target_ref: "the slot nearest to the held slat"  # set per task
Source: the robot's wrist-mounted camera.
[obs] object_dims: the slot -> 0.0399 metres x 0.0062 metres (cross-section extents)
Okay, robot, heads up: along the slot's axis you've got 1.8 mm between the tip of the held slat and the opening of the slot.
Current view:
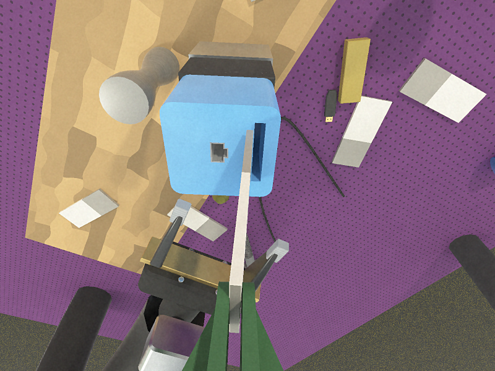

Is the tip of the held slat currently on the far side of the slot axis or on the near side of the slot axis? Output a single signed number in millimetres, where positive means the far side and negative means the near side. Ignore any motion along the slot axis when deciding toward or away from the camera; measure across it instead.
1
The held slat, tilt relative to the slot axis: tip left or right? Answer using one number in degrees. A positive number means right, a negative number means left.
3
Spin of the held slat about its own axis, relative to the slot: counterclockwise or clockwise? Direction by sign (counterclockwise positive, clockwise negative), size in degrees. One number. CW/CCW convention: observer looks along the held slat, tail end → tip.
0
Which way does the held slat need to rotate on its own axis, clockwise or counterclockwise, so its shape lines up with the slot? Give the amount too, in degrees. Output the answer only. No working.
0°
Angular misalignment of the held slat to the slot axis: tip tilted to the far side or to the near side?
near side
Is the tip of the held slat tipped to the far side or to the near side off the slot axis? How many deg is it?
5° to the near side
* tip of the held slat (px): (248, 157)
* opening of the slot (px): (257, 154)
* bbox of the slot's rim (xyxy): [251, 122, 265, 181]
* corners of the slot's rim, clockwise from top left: (254, 122), (265, 123), (260, 181), (251, 181)
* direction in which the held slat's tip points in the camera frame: [0.06, -0.67, 0.74]
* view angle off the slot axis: 30°
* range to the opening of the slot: 16.2 cm
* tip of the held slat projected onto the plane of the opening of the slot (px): (248, 156)
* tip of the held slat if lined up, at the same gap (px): (258, 155)
